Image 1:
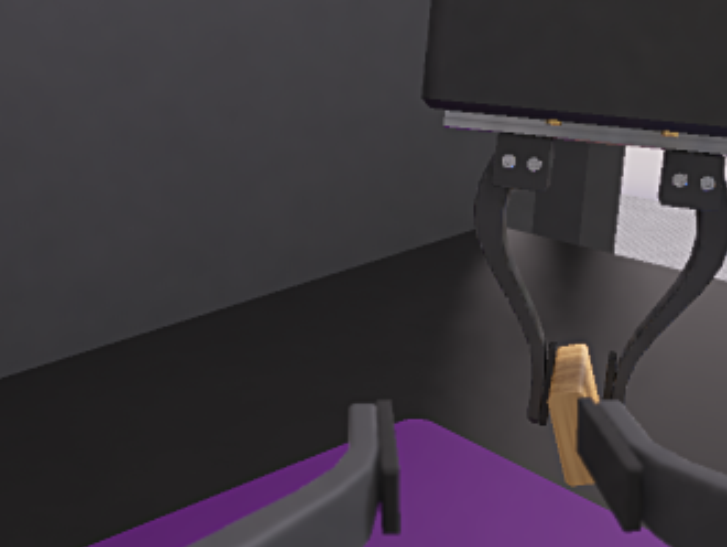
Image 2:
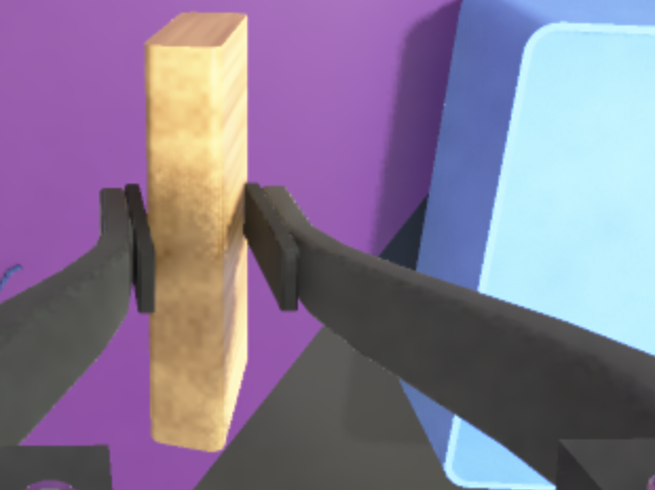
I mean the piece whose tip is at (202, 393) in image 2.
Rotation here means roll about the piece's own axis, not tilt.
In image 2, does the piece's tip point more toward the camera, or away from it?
Away
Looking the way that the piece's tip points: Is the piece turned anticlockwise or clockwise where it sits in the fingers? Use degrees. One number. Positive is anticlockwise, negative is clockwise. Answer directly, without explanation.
-19
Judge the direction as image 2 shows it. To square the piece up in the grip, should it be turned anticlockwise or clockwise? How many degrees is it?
Anticlockwise, 19 degrees
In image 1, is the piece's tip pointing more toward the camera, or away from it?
Toward
